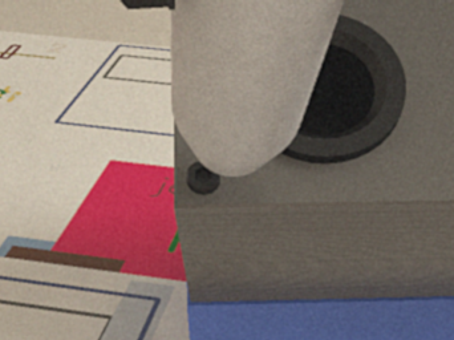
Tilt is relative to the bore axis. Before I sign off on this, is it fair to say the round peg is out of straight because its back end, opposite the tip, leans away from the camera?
No
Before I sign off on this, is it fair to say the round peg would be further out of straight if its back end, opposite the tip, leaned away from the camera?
No
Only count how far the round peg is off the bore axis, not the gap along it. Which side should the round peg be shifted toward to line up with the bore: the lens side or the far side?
the far side
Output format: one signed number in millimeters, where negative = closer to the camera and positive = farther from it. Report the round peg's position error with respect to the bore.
-19.5
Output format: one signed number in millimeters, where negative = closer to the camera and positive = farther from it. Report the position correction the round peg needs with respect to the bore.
19.5
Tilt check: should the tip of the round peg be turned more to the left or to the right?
right
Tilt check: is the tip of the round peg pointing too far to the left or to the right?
left
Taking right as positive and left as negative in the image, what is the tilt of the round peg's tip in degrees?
-5.2°
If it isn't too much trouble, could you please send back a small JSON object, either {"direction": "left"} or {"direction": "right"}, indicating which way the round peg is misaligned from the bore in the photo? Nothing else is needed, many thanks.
{"direction": "left"}
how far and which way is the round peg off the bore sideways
15.4 mm left
